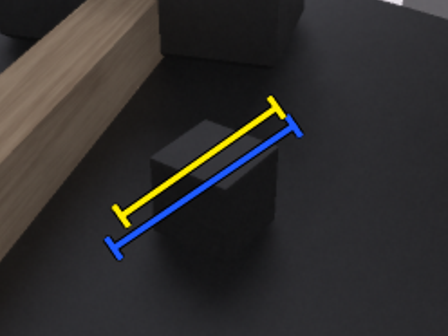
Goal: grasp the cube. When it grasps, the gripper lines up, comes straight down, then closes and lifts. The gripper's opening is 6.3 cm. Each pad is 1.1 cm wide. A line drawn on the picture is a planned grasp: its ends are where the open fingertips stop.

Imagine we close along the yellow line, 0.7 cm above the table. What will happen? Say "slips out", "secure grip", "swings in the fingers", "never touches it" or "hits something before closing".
slips out
